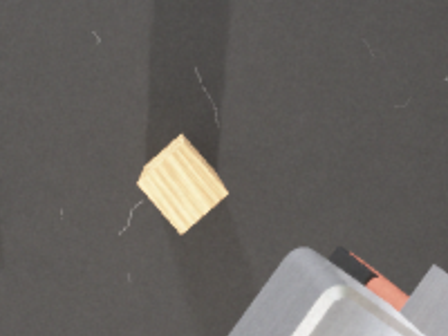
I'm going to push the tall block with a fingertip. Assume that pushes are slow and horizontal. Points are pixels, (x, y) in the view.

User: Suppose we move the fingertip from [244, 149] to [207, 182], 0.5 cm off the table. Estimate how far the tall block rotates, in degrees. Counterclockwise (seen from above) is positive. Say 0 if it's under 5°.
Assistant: -32
